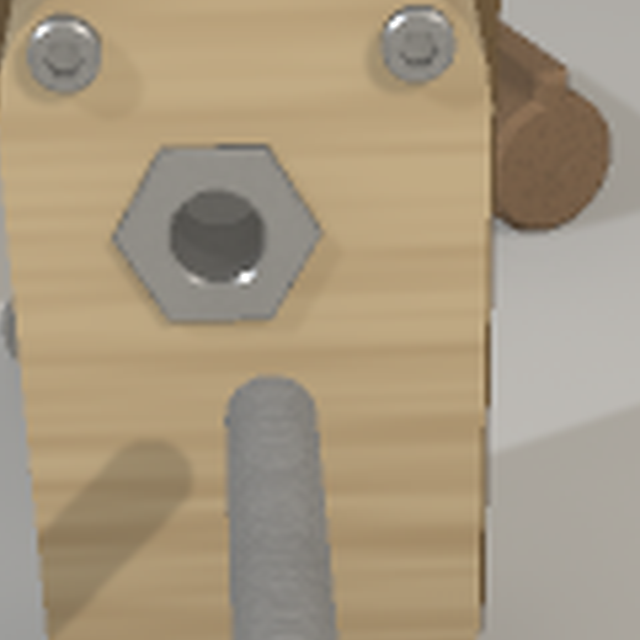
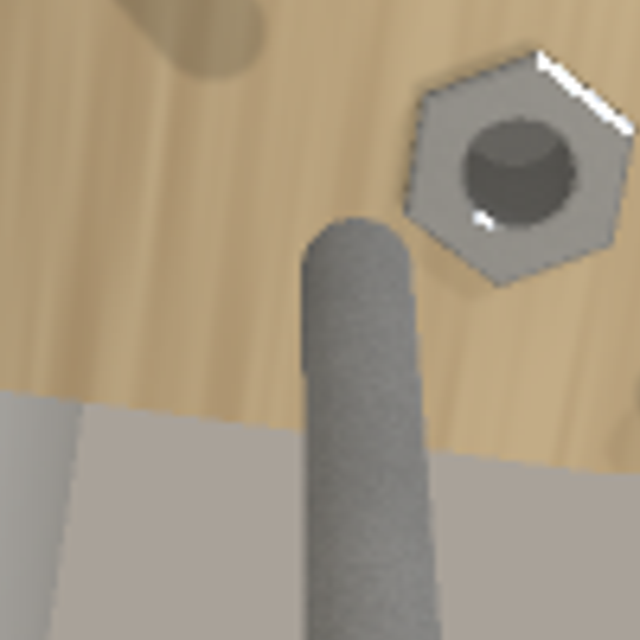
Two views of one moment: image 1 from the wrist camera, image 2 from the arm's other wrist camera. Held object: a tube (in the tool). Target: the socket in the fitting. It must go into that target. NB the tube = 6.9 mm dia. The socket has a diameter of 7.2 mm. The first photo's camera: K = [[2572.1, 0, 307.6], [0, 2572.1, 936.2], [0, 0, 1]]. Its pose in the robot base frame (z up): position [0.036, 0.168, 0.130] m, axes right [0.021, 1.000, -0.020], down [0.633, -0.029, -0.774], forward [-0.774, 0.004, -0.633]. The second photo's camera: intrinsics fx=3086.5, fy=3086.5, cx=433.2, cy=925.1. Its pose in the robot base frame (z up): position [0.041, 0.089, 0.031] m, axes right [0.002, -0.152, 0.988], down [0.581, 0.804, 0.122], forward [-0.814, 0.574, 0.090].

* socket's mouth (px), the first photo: (217, 239)
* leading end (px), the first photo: (271, 417)
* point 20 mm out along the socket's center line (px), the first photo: (215, 362)
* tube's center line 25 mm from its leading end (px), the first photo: (281, 582)
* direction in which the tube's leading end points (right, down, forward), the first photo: [-0.04, -0.60, 0.80]
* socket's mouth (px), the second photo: (519, 175)
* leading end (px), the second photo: (356, 269)
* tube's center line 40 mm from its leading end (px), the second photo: (371, 605)
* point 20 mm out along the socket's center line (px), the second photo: (527, 306)
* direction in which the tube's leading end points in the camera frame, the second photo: [-0.04, -0.60, 0.80]
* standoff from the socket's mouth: 0.0098 m
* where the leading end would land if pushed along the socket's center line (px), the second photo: (359, 207)
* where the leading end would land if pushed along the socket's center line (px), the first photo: (269, 357)

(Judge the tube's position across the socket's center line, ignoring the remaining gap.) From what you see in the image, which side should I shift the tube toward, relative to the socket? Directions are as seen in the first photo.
The left

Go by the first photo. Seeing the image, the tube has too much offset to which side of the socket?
The right

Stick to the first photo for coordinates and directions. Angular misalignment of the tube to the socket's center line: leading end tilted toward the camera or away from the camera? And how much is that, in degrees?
away, 2 deg

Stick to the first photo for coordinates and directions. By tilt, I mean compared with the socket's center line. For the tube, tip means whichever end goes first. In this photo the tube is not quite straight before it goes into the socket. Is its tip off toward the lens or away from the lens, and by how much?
Away from the lens, 2°

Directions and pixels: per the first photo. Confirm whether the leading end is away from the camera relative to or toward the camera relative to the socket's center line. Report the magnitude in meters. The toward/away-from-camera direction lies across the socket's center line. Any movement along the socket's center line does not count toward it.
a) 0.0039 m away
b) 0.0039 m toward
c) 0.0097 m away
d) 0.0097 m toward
c

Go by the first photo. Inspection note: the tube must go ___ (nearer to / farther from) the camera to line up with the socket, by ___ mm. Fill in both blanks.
Nearer to, 9.7 mm

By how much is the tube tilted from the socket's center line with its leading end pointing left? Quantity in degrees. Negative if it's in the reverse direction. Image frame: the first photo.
1

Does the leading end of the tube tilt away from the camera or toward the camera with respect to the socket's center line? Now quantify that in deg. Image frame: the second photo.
toward, 1 deg
